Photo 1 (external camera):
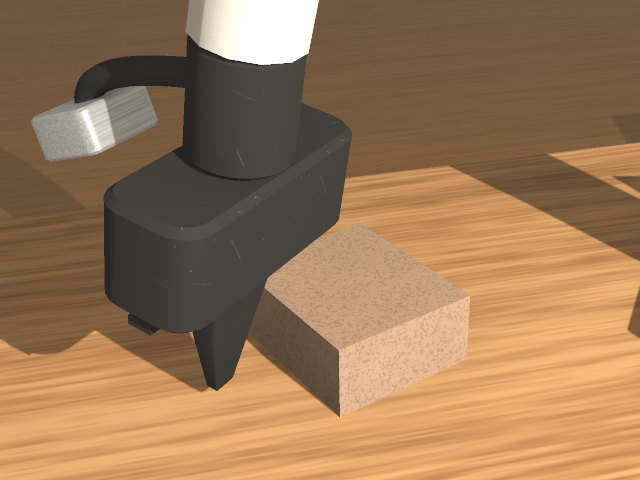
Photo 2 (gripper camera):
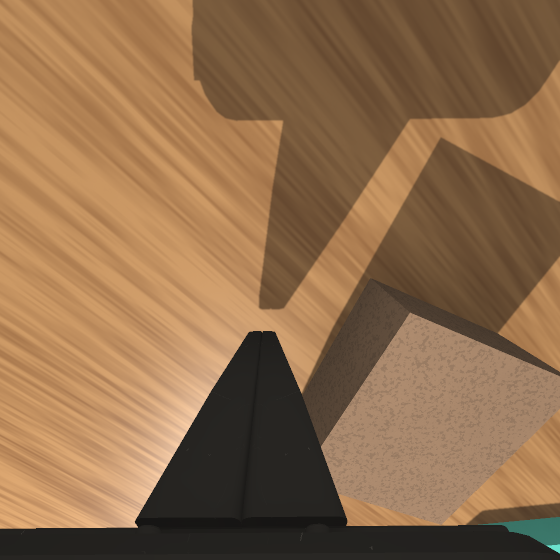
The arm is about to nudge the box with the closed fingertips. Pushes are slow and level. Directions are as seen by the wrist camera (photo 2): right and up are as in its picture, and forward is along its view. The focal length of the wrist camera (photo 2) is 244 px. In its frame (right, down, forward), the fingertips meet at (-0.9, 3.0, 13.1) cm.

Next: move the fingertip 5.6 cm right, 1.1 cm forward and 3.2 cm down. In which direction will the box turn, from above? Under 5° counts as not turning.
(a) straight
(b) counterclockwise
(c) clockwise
b
